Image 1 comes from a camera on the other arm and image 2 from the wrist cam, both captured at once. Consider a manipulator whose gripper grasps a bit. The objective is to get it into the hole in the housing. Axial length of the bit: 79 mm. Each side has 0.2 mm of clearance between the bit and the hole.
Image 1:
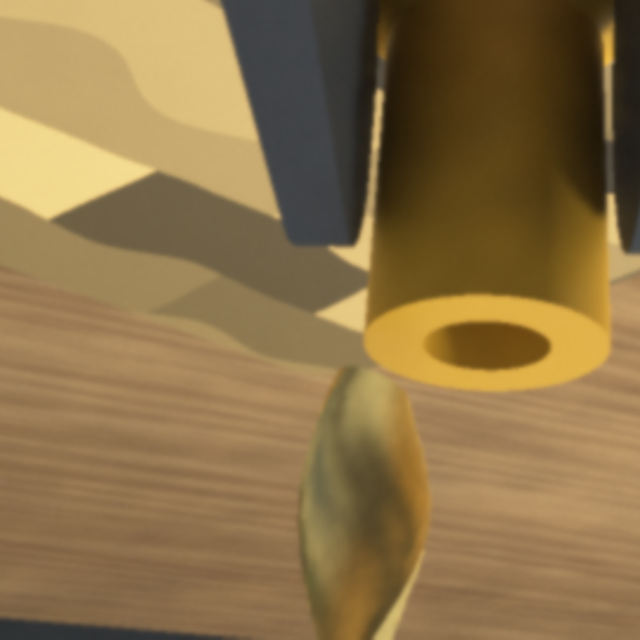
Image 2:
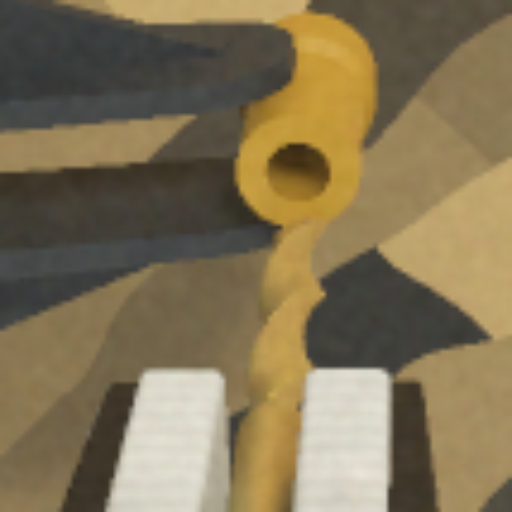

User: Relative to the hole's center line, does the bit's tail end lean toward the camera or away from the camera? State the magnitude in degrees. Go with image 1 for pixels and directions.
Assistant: 0°
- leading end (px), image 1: x=373, y=388
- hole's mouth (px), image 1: x=487, y=346
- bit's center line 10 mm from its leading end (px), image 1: x=360, y=570
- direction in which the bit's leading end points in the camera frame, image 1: [0.02, -0.84, 0.55]
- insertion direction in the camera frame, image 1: [0.02, -0.84, 0.55]
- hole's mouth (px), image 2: x=298, y=172
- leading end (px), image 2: x=299, y=233
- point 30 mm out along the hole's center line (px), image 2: x=283, y=292
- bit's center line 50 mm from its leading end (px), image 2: x=272, y=470
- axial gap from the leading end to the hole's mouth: 2.9 mm
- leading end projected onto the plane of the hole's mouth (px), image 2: x=300, y=222
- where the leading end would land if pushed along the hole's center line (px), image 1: x=377, y=339

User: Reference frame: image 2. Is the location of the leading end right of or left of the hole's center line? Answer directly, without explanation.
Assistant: right

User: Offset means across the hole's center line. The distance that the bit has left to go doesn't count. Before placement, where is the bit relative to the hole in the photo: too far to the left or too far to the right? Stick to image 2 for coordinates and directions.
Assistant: It's too far to the right.
